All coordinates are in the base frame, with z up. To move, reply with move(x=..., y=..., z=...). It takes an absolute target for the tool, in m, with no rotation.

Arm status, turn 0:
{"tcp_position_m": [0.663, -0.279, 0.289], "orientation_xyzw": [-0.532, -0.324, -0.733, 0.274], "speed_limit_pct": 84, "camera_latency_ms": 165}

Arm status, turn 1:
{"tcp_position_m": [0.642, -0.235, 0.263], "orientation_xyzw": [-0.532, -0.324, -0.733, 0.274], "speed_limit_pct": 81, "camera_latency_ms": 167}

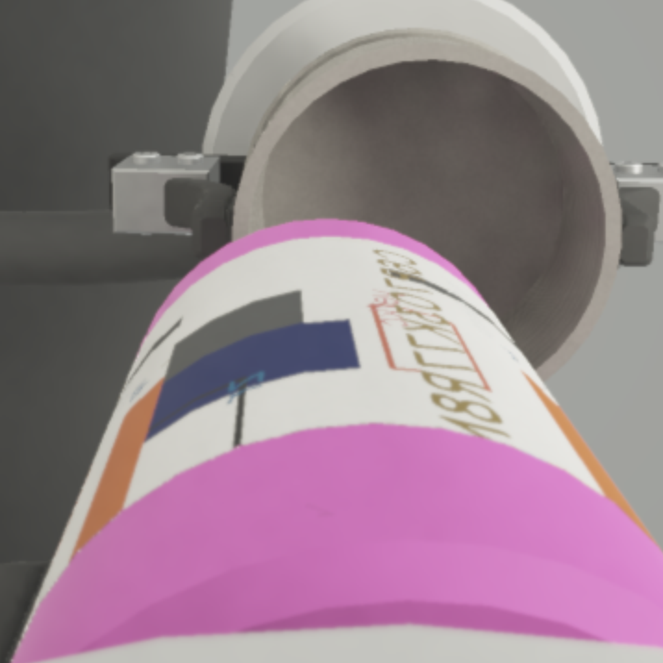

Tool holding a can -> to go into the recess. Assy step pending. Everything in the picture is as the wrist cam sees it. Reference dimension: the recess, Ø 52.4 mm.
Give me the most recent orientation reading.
[-0.532, -0.324, -0.733, 0.274]
